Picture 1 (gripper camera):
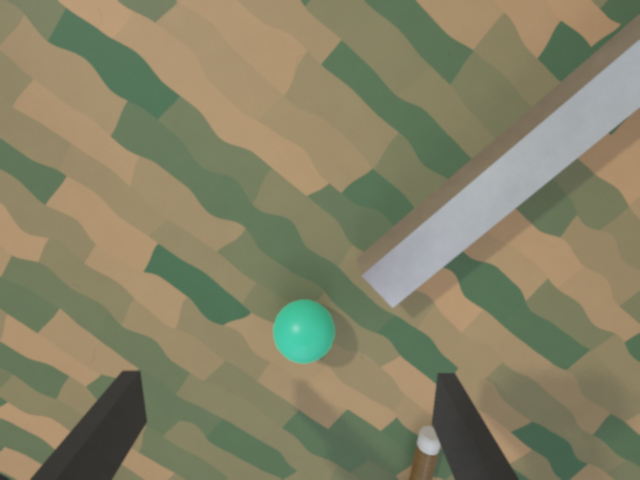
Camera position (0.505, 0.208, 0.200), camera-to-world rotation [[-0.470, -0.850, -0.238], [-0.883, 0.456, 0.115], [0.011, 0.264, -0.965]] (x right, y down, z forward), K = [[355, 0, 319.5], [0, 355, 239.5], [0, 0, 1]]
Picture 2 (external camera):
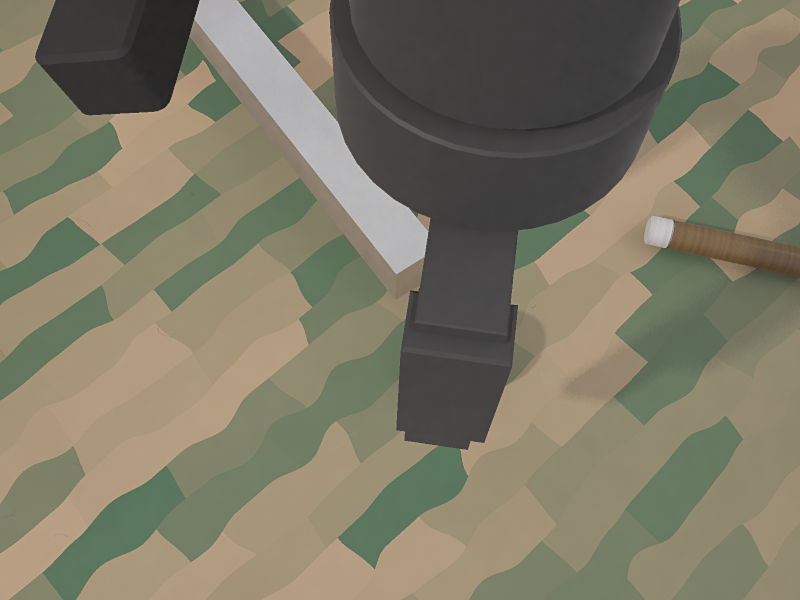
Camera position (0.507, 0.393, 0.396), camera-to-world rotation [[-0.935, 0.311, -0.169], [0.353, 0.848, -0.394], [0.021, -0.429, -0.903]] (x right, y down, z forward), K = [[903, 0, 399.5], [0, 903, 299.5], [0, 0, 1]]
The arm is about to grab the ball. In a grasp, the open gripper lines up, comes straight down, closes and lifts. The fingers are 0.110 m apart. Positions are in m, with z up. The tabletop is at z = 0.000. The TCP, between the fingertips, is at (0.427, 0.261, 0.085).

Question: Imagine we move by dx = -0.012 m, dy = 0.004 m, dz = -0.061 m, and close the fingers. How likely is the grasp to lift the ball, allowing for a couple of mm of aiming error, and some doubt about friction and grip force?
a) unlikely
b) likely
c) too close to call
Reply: c

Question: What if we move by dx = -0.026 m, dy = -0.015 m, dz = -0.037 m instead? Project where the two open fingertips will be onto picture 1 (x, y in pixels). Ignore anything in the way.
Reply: (236, 369) and (458, 371)

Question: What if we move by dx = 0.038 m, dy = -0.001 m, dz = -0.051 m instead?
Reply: (150, 264) and (372, 266)

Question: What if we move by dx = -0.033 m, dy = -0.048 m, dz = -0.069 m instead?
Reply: (304, 320) and (494, 322)

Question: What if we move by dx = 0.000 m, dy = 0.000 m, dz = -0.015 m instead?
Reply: (161, 369) and (422, 371)

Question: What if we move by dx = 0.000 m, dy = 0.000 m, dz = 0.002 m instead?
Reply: (142, 398) and (435, 400)

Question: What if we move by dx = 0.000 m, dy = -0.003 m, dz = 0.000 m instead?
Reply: (151, 391) and (439, 393)

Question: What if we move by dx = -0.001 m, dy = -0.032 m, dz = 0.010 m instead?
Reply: (209, 378) and (527, 381)

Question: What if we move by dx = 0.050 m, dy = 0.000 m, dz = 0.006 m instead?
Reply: (47, 292) and (379, 295)
